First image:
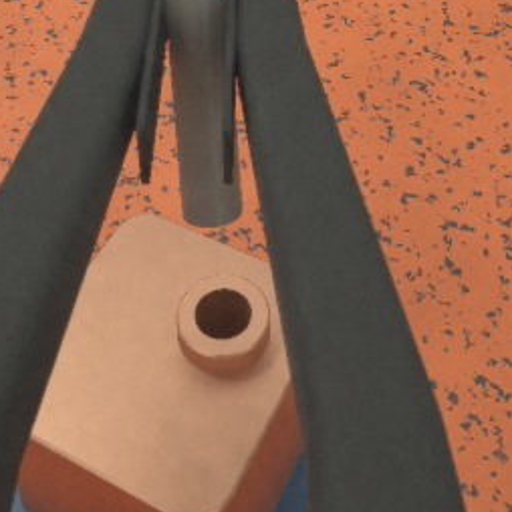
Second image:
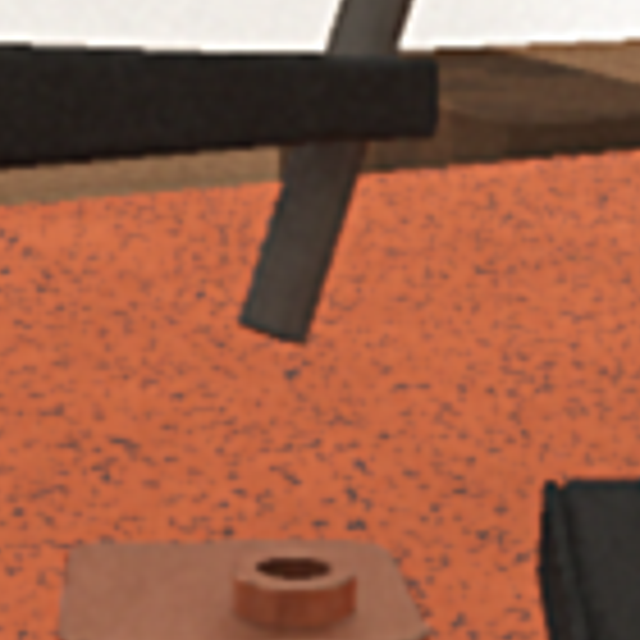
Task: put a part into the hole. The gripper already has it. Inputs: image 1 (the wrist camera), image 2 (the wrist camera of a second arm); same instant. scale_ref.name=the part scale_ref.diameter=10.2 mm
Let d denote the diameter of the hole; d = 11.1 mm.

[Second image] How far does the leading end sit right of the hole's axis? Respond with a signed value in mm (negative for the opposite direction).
-4
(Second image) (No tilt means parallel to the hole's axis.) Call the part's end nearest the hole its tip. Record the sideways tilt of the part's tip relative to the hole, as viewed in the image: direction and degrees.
Left, 16°
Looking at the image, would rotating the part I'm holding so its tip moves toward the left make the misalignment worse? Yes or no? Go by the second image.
Yes
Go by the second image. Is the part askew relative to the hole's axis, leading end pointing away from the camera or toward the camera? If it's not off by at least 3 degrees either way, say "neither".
toward
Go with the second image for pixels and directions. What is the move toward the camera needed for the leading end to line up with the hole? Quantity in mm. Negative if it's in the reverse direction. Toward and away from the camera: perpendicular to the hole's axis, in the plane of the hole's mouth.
-2
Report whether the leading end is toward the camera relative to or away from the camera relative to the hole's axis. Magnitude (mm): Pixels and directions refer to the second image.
toward, 2 mm
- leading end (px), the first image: x=212, y=212
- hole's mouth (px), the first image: x=223, y=313
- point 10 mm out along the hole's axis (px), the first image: x=221, y=280
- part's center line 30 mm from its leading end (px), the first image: x=199, y=44
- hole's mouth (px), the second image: x=294, y=568
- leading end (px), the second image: x=271, y=335
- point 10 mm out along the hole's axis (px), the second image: x=296, y=501
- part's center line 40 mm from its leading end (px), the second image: x=356, y=64
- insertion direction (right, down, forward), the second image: [-0.02, 0.98, 0.20]
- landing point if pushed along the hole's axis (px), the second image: x=266, y=571
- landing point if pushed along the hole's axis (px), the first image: x=219, y=334
